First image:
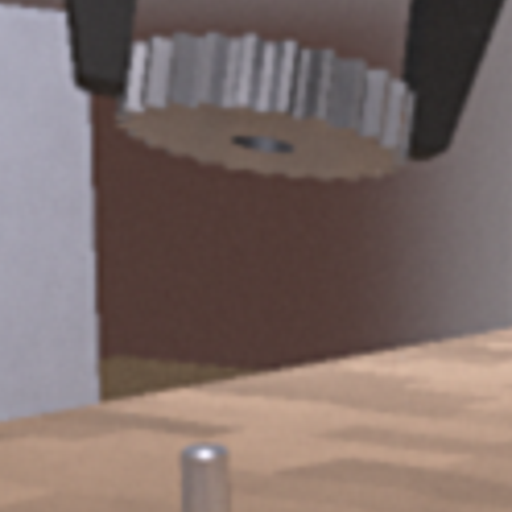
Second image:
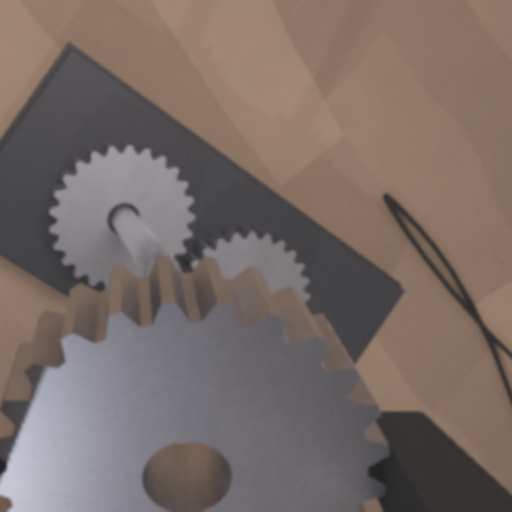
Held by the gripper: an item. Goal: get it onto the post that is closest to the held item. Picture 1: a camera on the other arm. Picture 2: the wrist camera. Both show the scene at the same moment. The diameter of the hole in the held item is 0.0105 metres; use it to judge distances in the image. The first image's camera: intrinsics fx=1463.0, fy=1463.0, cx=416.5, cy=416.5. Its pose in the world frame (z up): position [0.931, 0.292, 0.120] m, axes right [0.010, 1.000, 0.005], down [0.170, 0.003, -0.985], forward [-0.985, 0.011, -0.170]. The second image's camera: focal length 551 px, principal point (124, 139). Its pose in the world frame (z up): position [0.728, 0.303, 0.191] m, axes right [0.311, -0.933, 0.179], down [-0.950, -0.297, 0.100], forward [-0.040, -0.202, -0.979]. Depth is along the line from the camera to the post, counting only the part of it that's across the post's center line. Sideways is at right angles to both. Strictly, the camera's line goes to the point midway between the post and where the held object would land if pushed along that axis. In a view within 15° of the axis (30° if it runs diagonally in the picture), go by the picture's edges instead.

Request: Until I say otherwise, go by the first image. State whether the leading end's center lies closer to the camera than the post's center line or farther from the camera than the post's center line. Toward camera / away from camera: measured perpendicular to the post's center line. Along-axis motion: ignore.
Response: Farther
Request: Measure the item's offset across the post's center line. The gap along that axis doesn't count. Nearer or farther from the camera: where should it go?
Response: nearer
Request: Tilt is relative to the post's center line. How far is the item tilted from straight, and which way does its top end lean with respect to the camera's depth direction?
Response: 12 degrees, top end away from the camera
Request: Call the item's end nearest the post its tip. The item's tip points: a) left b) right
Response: a
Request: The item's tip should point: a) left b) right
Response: b
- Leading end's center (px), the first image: (263, 144)
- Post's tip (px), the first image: (204, 447)
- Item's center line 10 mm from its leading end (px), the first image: (271, 83)
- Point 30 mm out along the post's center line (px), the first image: (201, 262)
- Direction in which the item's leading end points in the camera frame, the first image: [-0.12, 0.99, -0.05]
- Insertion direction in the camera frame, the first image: [-0.01, 0.99, 0.17]
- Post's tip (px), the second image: (164, 274)
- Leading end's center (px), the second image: (178, 412)
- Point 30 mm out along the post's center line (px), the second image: (208, 334)
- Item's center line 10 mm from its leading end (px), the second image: (186, 476)
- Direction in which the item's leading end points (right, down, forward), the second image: [0.00, -0.27, 0.96]
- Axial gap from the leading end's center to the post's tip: 49 mm
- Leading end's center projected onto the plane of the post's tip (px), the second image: (117, 283)
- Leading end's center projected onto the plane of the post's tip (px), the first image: (267, 442)
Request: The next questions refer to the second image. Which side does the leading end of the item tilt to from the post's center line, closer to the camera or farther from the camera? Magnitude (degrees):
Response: 3 degrees closer
